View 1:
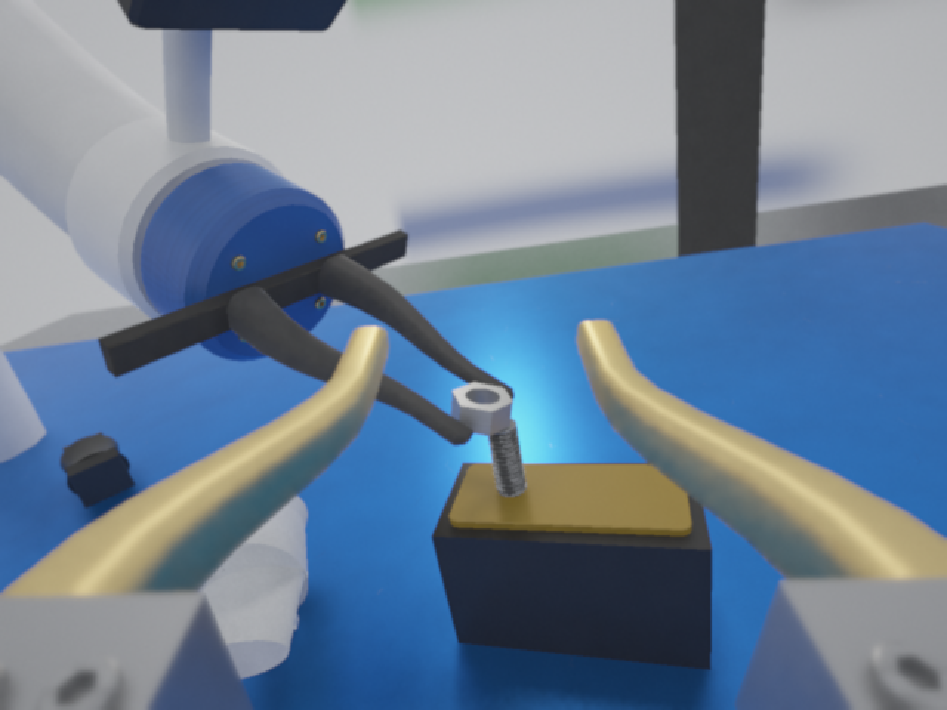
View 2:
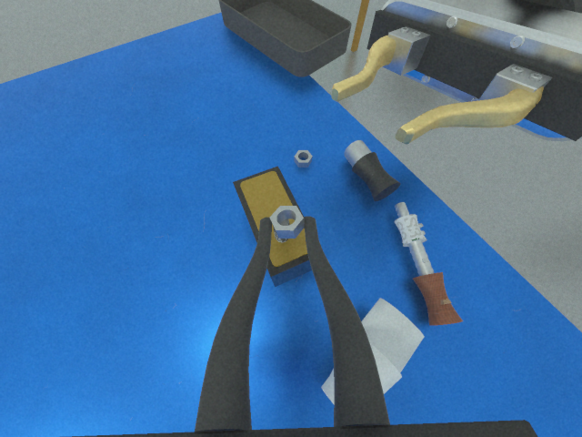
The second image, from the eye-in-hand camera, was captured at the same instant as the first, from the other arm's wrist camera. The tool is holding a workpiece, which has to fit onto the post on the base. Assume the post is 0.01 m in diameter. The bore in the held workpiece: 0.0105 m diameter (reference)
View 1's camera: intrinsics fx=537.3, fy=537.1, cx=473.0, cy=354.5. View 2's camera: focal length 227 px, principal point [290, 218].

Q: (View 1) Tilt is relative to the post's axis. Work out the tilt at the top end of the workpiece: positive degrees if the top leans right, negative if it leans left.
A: +14.0°
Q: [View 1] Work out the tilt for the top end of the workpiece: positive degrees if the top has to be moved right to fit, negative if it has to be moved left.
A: -14.0°
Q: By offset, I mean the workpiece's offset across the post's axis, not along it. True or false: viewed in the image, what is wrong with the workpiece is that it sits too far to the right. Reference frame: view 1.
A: False
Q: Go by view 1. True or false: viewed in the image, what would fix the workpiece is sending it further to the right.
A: True
